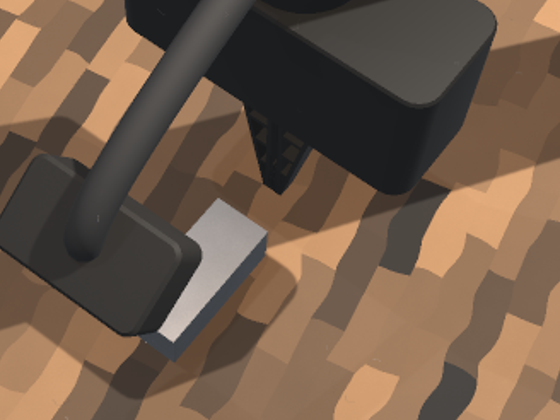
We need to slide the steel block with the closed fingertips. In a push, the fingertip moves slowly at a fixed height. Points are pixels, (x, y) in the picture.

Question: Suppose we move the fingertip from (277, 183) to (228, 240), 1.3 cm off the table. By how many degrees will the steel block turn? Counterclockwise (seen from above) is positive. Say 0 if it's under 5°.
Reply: 0
